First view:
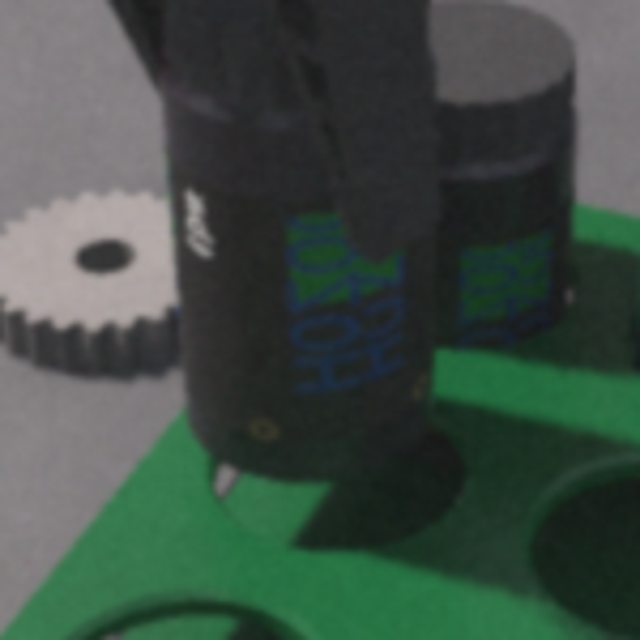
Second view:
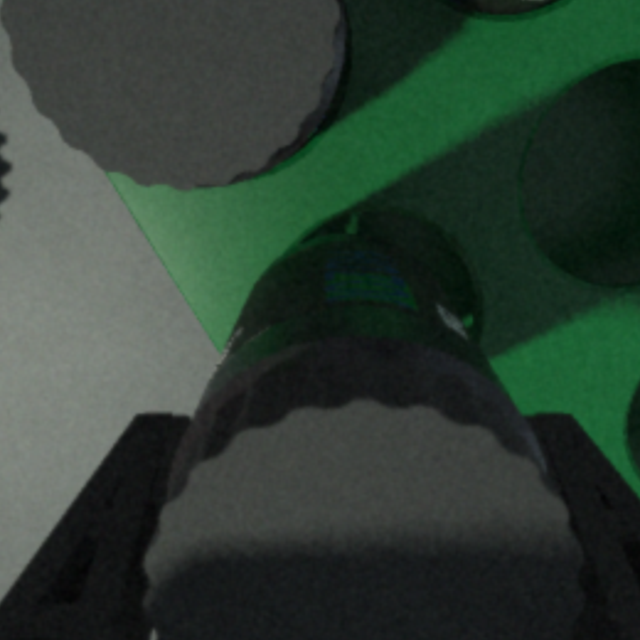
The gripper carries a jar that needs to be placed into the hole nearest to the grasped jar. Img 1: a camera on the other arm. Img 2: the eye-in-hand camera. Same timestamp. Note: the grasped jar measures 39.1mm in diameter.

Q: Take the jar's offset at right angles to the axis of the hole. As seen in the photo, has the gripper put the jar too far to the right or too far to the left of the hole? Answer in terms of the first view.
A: It has put it too far to the left.

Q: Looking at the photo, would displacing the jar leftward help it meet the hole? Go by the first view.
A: No

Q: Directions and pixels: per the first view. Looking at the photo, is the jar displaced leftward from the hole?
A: Yes

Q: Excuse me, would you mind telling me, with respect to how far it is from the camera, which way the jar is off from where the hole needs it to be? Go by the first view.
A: Too far from the camera

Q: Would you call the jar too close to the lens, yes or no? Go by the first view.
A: No

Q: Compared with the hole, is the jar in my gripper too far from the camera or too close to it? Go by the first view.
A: It's too far from the camera.
